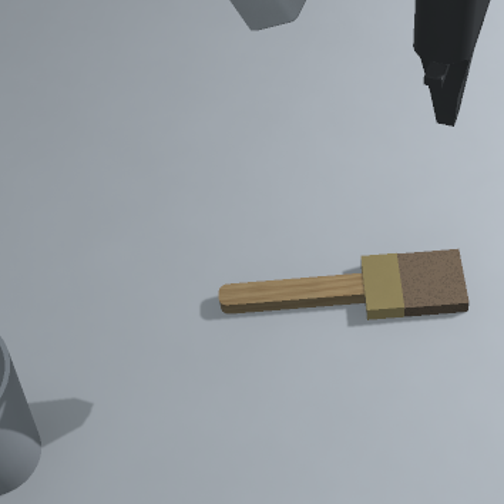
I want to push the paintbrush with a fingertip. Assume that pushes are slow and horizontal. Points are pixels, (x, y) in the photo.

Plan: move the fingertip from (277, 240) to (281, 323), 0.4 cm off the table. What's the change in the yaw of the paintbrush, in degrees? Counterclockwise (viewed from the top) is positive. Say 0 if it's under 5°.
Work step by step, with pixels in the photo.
In the photo, it goes mostly down.
The center of mass is at (365, 287).
The push's line passes left of the center of mass.
Pushing down, left of the center of mass, turns it counterclockwise.
Answer: 23
